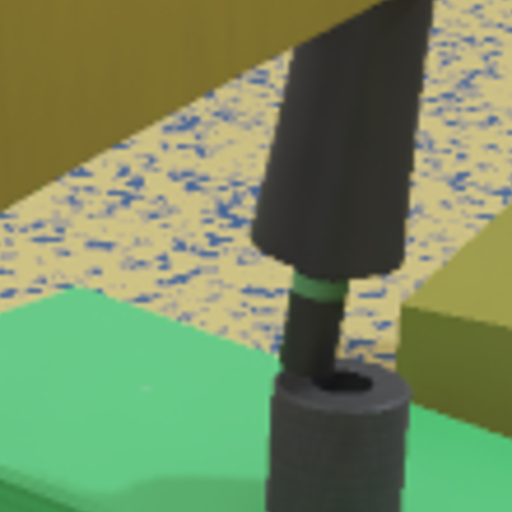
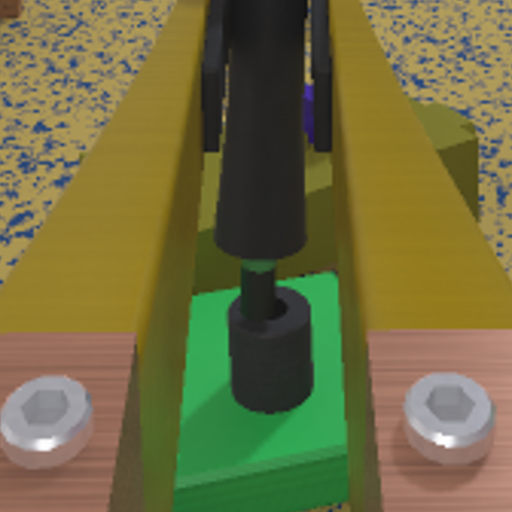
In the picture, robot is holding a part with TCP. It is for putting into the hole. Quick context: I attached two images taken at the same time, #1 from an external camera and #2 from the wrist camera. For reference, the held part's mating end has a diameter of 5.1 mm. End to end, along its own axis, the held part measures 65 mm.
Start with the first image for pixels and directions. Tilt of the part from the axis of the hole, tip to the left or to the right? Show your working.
Tip at (306, 366)
30 mm back along its center line: (362, 41)
If it were straight, that would be at (327, 35)
The difference has a component of 35.3 px to the right
At about 11.8 px/mm, that's 35.3 / 11.8 = 3.0 mm
Its back end leans asin(3.0 / 30) = 6° that way, so its tip points to the left
Answer: Left
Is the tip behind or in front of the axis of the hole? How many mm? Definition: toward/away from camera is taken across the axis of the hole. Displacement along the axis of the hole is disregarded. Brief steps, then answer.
The first image: tip at (306, 366), hole at (342, 382)
The second image: tip at (257, 311), hole at (269, 308)
Let g be the gap along the axis, d the offset away from the first image's camera, and s the offset to the right in the first image
s ≈ -3.3 mm
In the first image it looks 1.2 mm out along the axis: 0.93 g + 0.37 d = 1.2
In the second image it looks -1.7 mm across the axis (right is positive): -0.73 d + 0.69 s = -1.7
Solving: g = 1.6 mm, d = -0.8 mm
Answer: 0.8 mm in front
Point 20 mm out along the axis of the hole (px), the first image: (357, 167)
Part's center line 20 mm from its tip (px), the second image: (262, 179)
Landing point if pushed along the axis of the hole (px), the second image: (257, 321)
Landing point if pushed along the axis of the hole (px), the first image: (305, 382)
